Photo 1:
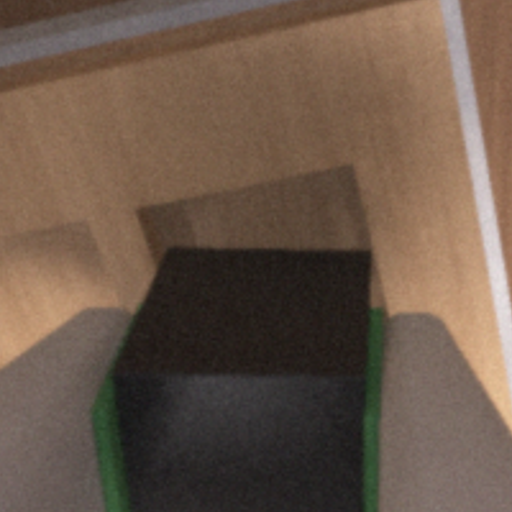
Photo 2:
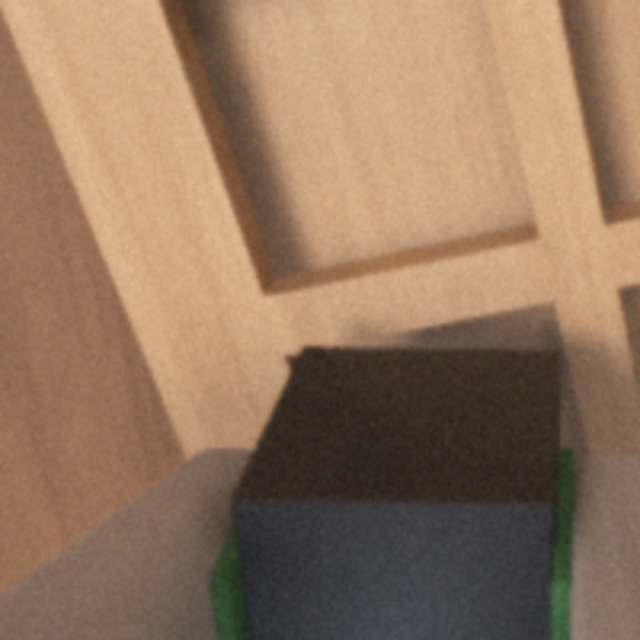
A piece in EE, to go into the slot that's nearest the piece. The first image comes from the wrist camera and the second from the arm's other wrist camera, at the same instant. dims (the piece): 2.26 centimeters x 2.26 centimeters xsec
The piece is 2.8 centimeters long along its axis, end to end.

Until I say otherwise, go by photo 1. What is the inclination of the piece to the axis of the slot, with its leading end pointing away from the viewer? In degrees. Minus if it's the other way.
0

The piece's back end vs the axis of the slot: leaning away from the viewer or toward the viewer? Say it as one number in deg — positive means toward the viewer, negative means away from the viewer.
0

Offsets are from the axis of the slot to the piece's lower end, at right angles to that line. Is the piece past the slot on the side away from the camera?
Yes

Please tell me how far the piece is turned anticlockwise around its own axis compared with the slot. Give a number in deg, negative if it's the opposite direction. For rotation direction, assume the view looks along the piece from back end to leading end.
-13

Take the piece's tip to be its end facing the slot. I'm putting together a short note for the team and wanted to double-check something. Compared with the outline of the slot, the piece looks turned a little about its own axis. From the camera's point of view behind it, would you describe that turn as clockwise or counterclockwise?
Clockwise
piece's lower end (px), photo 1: (273, 338)
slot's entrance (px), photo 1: (272, 287)
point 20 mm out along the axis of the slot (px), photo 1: (254, 369)
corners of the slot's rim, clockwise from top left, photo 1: (134, 209), (353, 163), (399, 360), (201, 397)
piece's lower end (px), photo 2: (437, 462)
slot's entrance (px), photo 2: (453, 451)
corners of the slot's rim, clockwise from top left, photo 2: (284, 356), (554, 300), (610, 540), (365, 585)
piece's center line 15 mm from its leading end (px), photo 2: (419, 545)
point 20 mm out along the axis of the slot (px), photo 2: (433, 557)
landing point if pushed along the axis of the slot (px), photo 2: (444, 426)
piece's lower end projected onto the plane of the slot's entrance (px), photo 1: (279, 308)
